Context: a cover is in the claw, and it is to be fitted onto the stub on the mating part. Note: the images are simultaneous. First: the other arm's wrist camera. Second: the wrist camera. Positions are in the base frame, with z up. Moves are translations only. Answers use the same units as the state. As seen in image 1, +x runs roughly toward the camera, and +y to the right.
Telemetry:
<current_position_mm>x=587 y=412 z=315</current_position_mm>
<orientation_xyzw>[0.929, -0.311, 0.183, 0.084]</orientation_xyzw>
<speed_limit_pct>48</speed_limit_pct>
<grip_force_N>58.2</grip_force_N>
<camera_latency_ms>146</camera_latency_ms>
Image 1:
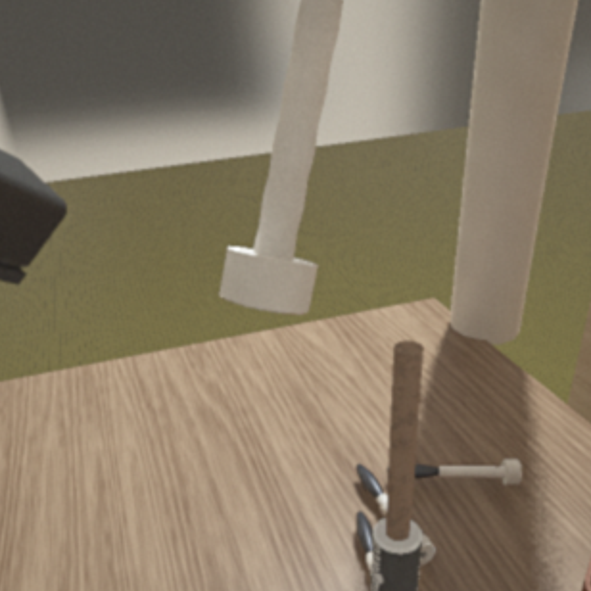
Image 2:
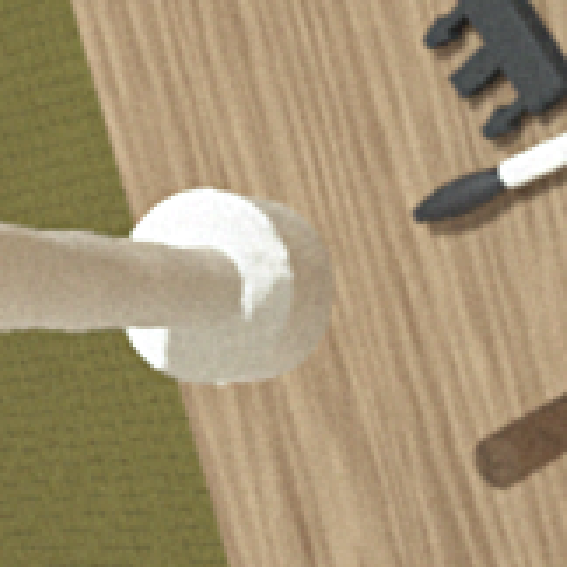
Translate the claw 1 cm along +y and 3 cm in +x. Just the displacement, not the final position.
x=30 y=10 z=0

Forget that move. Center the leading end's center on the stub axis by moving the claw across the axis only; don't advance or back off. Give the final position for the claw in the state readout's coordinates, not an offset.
x=601 y=436 z=315
